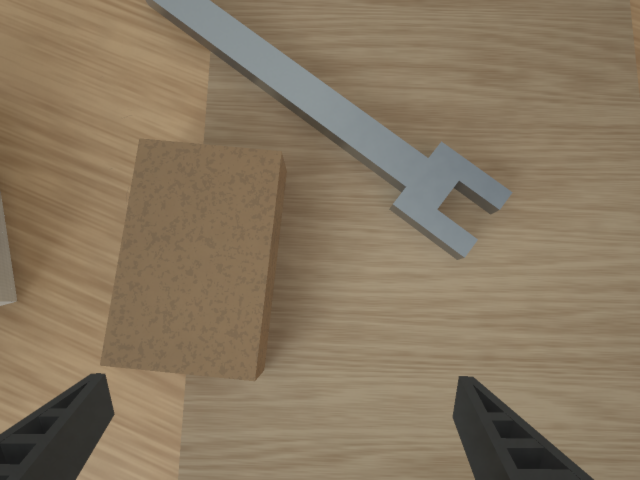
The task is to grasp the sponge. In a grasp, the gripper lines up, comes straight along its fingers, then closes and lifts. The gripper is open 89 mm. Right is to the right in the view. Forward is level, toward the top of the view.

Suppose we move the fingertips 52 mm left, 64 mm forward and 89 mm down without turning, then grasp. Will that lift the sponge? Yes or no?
Yes
